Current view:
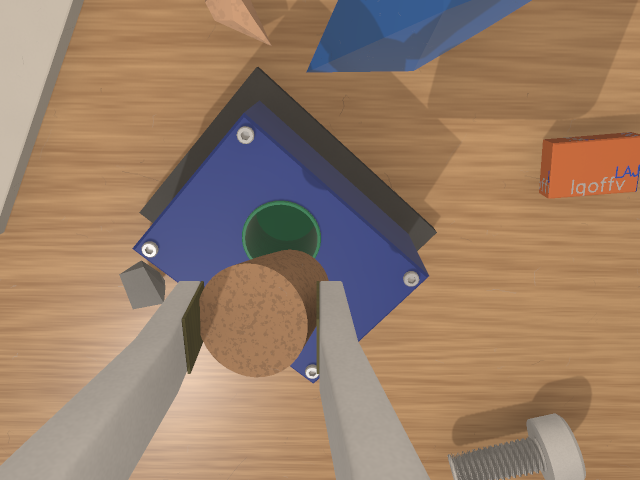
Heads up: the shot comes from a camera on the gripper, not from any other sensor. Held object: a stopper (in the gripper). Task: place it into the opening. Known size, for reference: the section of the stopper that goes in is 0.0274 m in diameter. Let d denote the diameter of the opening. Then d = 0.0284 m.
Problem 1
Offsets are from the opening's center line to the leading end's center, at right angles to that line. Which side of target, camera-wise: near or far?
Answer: Far.

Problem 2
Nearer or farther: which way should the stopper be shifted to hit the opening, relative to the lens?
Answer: Nearer

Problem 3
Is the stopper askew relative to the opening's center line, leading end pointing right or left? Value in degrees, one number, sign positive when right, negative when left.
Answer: 15.2

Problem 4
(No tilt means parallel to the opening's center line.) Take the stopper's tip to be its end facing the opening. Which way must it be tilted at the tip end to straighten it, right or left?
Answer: left

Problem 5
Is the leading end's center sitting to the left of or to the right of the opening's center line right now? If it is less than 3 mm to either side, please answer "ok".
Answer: right

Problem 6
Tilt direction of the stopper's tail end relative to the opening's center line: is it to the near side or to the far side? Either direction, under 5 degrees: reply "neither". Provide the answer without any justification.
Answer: near side

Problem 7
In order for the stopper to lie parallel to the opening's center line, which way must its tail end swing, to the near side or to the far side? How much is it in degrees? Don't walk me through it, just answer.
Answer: far side, 10.5 degrees
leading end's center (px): (291, 288)
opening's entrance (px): (281, 239)
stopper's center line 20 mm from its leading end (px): (271, 304)
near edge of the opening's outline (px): (286, 205)
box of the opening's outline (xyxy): [245, 204, 317, 272]
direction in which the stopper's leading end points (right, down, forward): [0.23, -0.13, 0.96]
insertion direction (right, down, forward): [0.00, -0.35, 0.93]
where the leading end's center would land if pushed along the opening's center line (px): (296, 243)
